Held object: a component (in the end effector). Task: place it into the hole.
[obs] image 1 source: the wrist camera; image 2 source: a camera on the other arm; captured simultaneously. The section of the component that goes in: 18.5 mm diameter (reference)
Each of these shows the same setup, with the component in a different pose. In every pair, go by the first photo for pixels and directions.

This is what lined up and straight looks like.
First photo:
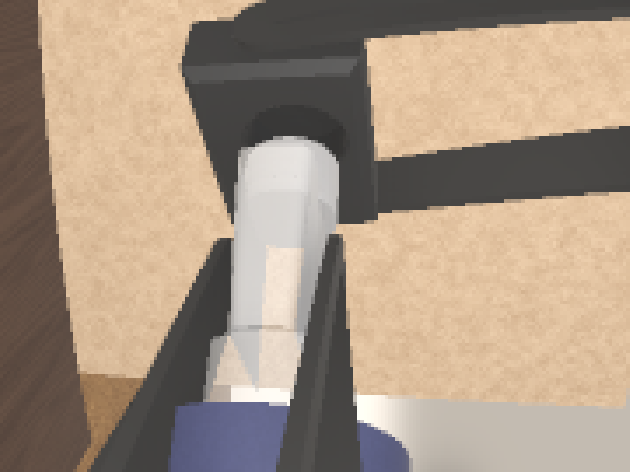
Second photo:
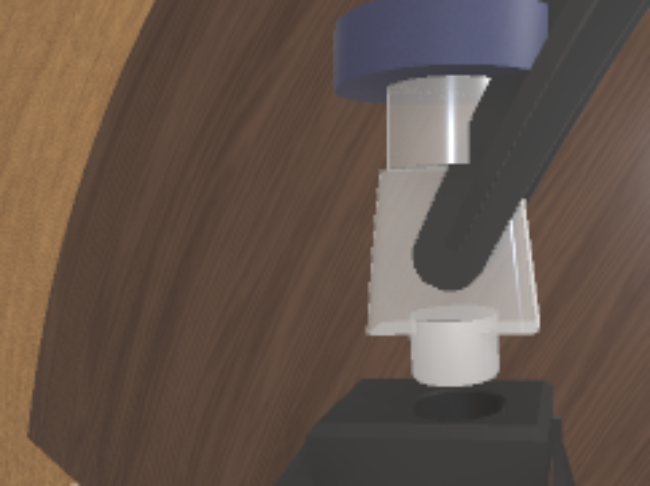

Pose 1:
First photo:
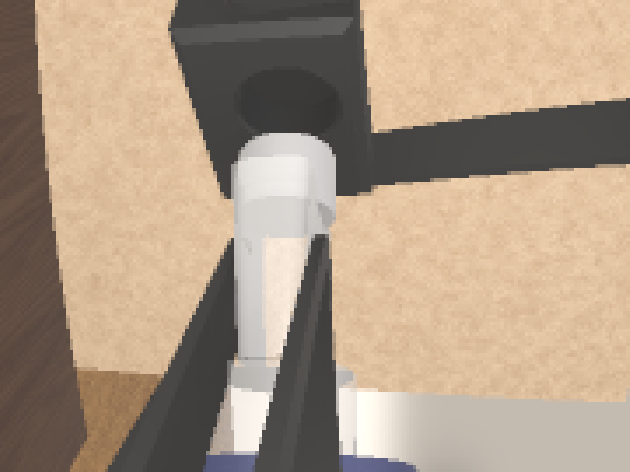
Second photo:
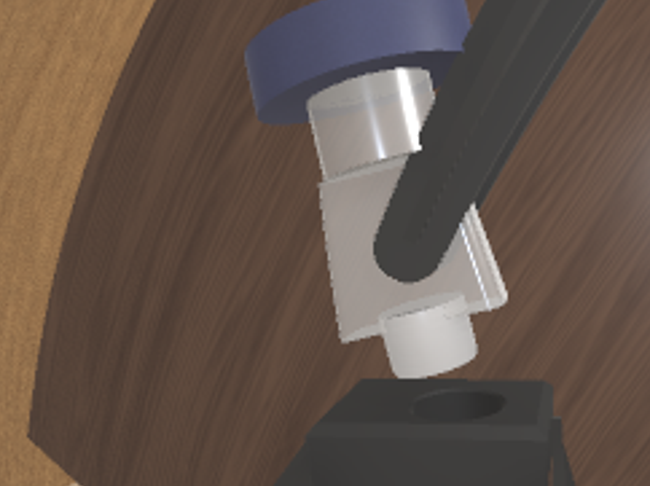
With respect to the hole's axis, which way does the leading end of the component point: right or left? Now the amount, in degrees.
4° left
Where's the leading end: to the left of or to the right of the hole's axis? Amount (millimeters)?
1 mm right

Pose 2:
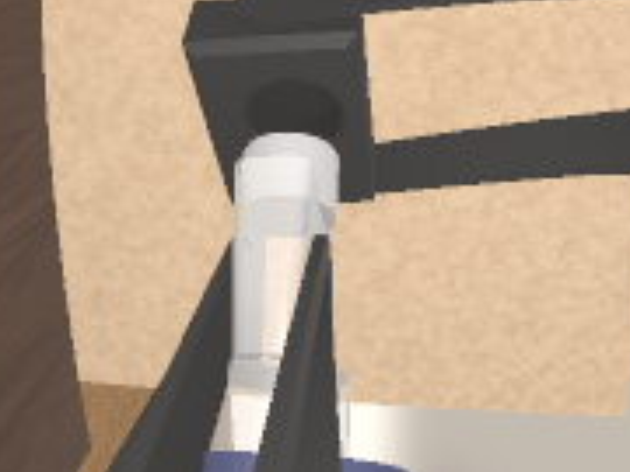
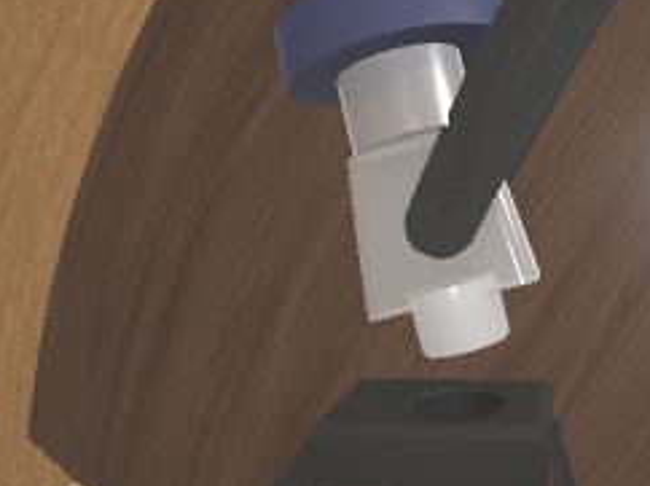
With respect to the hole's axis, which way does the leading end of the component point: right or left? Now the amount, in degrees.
2° left
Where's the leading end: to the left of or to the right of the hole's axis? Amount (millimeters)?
0 mm

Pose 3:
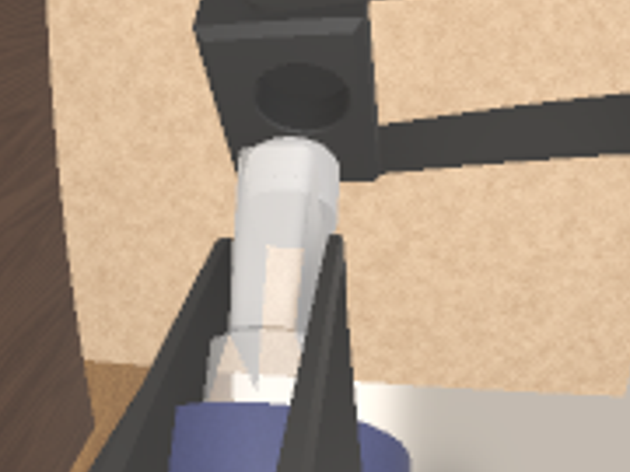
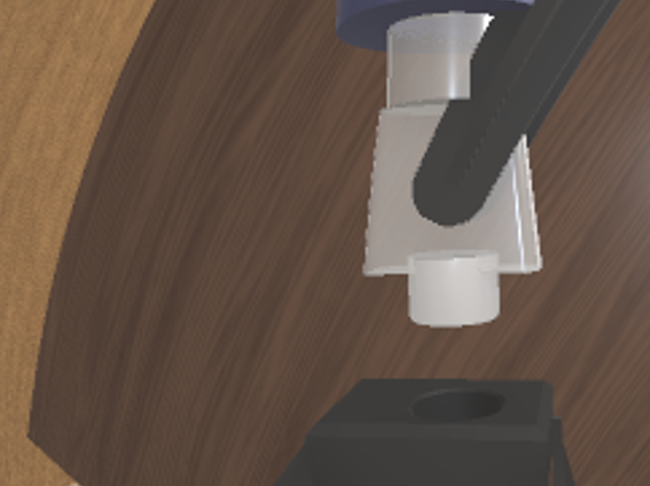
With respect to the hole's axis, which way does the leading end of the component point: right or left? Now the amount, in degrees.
0°
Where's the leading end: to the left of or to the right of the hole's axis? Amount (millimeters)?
0 mm
